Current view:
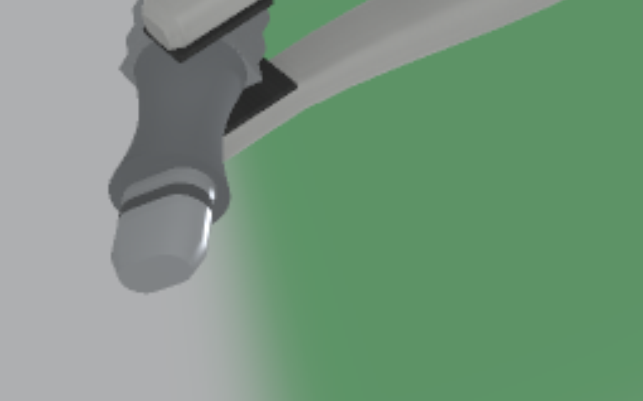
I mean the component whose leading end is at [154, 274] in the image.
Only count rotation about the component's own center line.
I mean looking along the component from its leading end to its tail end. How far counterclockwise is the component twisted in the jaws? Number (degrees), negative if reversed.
20
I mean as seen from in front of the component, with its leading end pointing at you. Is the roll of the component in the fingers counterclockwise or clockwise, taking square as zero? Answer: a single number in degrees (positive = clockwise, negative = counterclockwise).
-20
